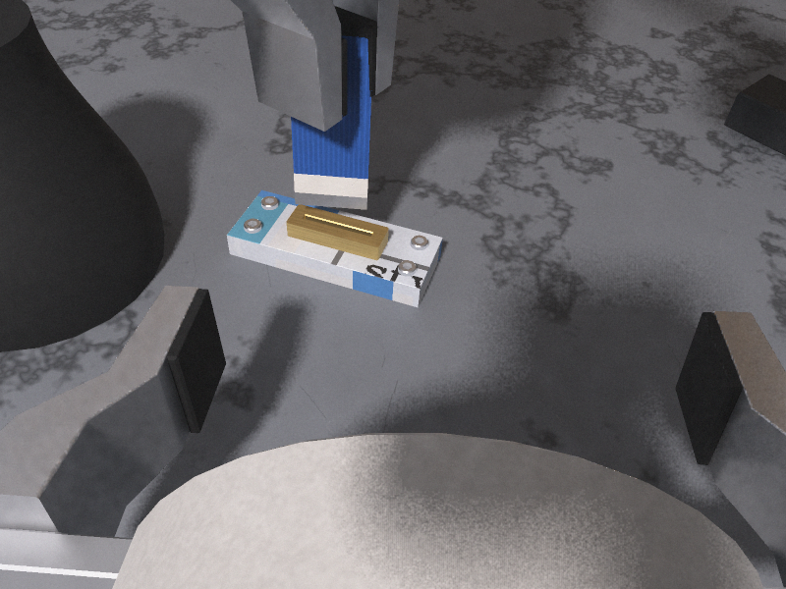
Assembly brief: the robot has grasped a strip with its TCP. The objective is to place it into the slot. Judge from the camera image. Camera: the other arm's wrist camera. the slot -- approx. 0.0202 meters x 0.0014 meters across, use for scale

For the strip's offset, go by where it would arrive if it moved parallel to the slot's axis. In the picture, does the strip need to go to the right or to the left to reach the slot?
It needs to go to the right.
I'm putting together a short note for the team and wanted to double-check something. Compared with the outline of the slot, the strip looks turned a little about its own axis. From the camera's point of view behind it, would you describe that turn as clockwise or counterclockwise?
Counterclockwise
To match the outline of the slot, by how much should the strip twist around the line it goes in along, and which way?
Clockwise, 16°.
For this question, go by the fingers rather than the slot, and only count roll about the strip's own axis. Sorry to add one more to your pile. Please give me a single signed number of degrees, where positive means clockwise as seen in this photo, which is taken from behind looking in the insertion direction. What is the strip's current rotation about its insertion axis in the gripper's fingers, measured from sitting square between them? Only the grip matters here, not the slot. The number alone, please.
-32
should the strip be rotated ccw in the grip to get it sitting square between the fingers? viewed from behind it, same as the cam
no
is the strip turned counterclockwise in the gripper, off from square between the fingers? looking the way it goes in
yes
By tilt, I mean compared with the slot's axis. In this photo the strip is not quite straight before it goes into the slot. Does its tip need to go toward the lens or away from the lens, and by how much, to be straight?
Away from the lens, 2°
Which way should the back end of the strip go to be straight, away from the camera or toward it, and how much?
Toward the camera, 2 degrees.
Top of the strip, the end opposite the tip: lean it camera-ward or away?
Camera-ward
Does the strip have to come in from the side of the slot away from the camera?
Yes
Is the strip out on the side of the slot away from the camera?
Yes
